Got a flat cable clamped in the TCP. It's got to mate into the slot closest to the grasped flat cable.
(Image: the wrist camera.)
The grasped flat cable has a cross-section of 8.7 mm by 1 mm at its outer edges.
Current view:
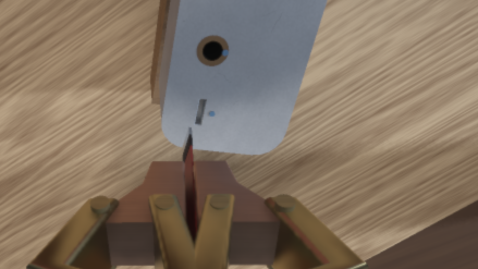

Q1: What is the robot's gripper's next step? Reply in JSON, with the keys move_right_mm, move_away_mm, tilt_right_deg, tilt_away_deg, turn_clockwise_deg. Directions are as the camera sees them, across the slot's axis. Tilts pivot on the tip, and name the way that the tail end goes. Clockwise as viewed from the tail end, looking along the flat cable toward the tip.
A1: {"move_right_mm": 6.1, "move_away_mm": -2.0, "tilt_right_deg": 4, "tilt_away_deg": -3, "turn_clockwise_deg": -5}
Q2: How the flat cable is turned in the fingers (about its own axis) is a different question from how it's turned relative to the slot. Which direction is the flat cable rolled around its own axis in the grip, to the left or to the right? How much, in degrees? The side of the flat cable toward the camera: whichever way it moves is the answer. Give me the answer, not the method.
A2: 15° right
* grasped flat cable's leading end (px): (186, 138)
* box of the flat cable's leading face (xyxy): [181, 126, 191, 149]
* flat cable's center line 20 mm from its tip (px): (188, 177)
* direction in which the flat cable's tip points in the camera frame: [0.02, -0.53, 0.85]
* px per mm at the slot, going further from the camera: 2.6
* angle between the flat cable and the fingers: 0°
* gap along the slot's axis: 11.9 mm
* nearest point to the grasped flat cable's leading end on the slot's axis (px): (204, 129)
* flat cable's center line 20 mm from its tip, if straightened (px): (192, 173)
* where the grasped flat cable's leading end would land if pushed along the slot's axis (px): (183, 120)
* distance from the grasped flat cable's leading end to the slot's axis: 6.5 mm
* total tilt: 5°
